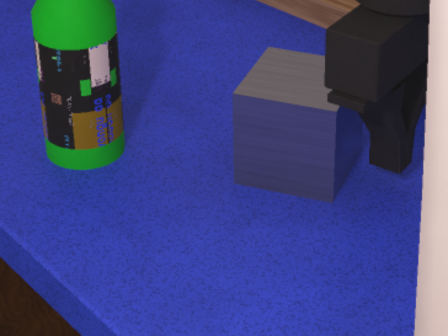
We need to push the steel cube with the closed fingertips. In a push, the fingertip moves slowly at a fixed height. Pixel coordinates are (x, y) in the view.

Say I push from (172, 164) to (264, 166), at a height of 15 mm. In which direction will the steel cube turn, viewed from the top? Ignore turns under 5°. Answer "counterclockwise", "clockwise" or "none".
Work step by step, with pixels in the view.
In the view, it goes mostly right.
The center of mass is at (299, 123). Projected to the push's height, it's at (299, 146).
The push's line passes below the center of mass.
Pushing right, below the center of mass, turns it counterclockwise.
Answer: counterclockwise
